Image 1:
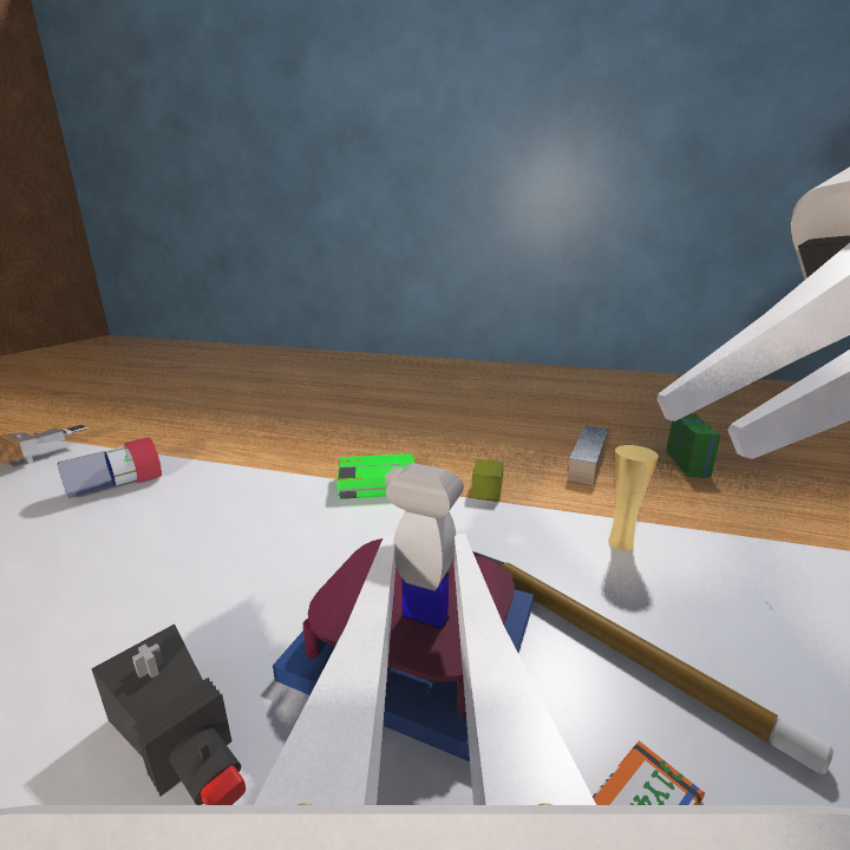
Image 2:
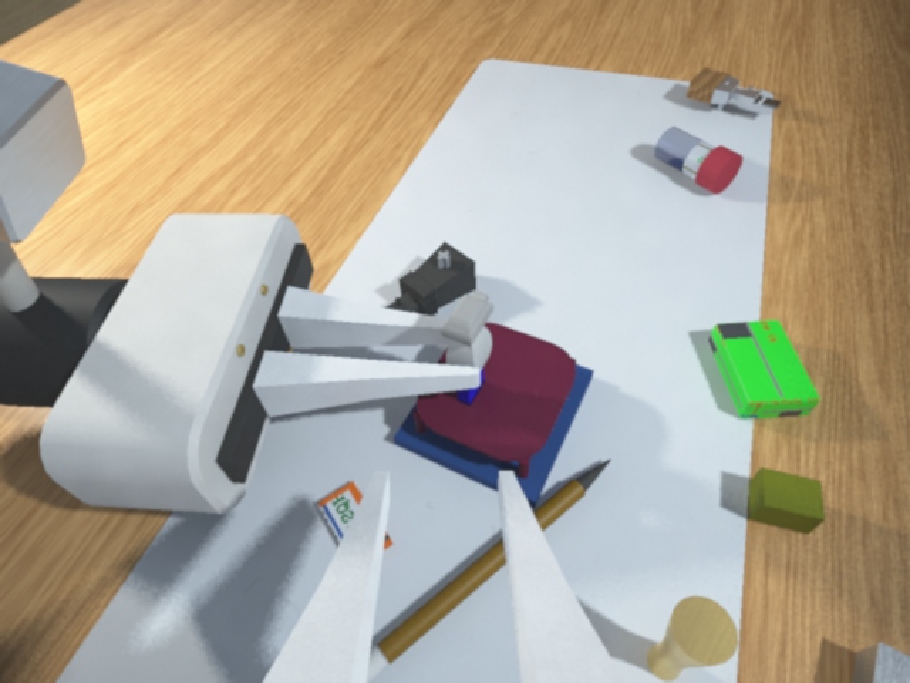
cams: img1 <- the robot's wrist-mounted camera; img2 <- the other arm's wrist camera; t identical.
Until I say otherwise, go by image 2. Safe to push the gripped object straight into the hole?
Yes. It's lined up and straight, so guide it straight in.
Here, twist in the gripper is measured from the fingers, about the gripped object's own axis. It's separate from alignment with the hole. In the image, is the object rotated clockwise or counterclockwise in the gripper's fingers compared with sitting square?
clockwise
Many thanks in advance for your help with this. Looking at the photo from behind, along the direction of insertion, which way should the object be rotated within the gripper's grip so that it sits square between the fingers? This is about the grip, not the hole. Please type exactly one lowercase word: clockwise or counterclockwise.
counterclockwise
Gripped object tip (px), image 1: [425, 616]
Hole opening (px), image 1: [425, 616]
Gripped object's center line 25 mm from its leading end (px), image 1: [425, 557]
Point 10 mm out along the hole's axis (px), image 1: [425, 593]
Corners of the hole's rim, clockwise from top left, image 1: [409, 604], [448, 616], [442, 629], [401, 616]
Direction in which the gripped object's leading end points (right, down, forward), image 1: [0.00, 0.94, 0.35]
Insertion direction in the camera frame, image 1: [0.00, 0.94, 0.35]
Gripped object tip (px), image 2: [471, 390]
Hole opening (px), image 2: [471, 390]
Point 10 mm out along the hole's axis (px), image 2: [470, 378]
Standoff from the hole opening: 0.1 mm
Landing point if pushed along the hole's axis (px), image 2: [471, 390]
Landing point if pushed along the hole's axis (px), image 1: [425, 616]
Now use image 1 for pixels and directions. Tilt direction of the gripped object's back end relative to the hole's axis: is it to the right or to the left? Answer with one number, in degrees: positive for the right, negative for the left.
0.0
